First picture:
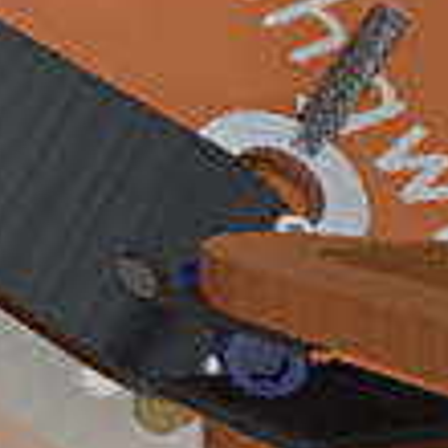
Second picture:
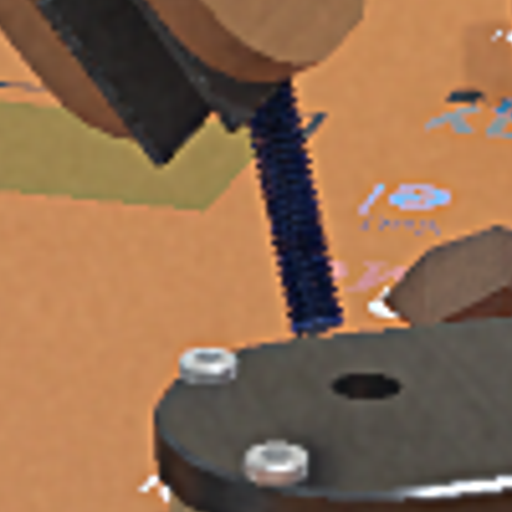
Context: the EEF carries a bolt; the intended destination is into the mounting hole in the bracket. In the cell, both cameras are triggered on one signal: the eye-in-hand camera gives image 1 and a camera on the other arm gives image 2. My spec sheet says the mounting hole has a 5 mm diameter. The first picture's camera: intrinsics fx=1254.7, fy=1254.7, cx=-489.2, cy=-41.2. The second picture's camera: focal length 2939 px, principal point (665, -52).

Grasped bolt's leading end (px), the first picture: (202, 277)
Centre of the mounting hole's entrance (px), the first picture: (145, 272)
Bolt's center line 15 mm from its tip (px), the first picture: (234, 319)
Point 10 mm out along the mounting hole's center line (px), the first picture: (185, 240)
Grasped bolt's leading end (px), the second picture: (318, 329)
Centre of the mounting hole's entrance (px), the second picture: (366, 386)
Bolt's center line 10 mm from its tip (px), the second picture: (289, 191)
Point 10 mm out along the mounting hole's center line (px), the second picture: (370, 251)
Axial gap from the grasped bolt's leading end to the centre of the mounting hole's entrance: 4.8 mm
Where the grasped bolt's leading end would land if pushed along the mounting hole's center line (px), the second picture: (316, 393)
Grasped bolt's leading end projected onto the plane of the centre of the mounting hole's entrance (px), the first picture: (182, 291)
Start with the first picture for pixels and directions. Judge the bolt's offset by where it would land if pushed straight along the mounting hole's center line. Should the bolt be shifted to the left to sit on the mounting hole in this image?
Yes
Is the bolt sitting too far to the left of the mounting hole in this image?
No
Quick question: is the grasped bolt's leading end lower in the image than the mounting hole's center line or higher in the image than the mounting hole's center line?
Lower
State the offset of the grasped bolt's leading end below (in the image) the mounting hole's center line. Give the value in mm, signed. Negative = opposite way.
2.0
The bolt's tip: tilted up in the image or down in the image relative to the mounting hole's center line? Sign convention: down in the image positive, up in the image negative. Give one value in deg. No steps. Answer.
-29
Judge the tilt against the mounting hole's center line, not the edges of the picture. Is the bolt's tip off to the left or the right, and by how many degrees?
The right, 17°
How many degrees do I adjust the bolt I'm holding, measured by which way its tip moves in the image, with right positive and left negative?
-17°
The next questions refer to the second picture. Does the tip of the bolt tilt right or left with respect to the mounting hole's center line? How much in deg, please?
14° right
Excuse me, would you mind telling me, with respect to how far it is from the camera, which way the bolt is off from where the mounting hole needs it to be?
Too near the camera
